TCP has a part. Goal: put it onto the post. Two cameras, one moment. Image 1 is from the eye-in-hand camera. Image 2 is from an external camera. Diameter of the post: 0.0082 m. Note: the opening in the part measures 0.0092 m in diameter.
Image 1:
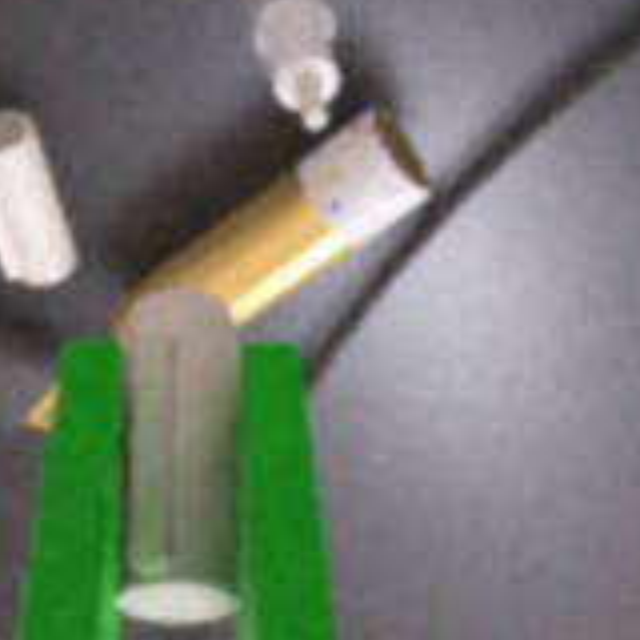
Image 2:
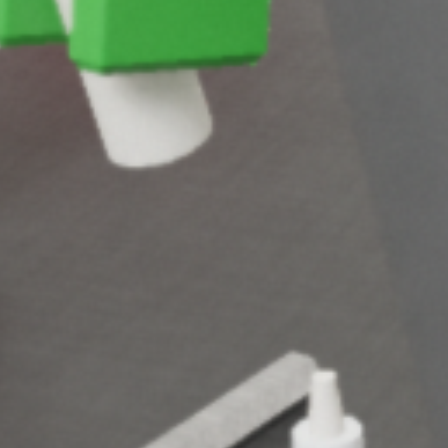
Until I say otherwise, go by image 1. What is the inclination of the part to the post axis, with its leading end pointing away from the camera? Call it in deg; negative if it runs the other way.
-9.2
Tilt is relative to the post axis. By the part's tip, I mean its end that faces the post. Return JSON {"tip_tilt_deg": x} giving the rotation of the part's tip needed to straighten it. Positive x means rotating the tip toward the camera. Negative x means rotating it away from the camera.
{"tip_tilt_deg": -9.2}
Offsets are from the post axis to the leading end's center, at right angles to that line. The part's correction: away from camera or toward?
Toward the camera.
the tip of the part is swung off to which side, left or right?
right
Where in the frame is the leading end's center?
[180, 317]
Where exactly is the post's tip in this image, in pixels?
[315, 119]
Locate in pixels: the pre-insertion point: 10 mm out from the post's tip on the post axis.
[329, 176]
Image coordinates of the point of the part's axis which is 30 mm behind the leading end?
[177, 587]
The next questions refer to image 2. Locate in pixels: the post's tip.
[323, 376]
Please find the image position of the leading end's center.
[161, 141]
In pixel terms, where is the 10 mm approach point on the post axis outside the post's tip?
[318, 294]
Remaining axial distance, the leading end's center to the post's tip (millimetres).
24.6 mm
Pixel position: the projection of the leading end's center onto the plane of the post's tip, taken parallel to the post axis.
[178, 342]
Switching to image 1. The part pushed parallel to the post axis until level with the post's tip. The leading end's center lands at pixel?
[163, 166]
